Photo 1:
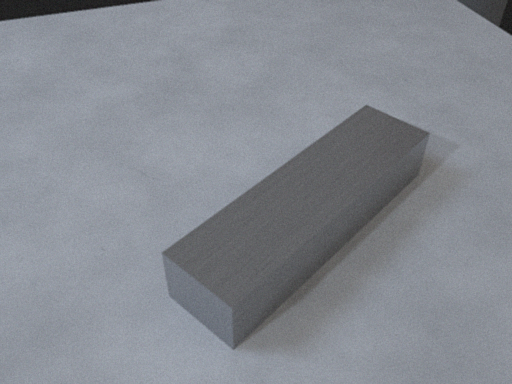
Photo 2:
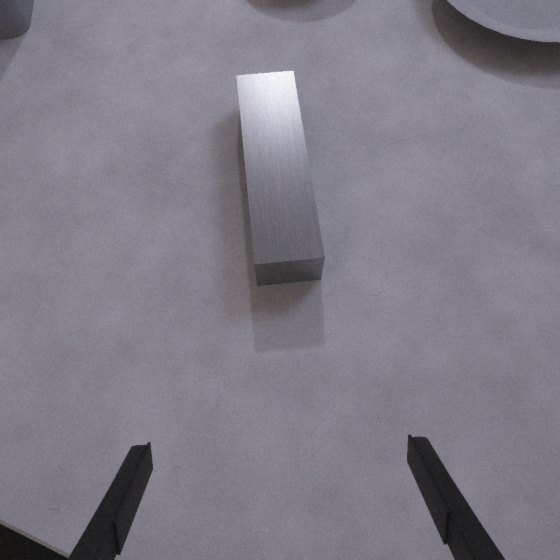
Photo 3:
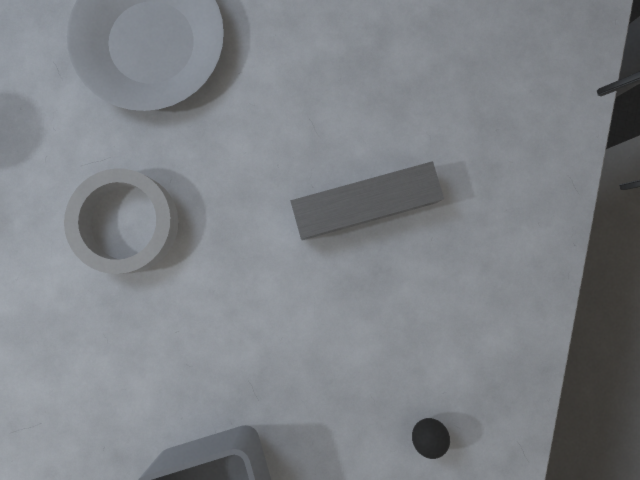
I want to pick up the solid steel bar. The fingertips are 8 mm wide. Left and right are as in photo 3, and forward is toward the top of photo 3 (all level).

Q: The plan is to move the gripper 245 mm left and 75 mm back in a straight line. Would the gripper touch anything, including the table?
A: No
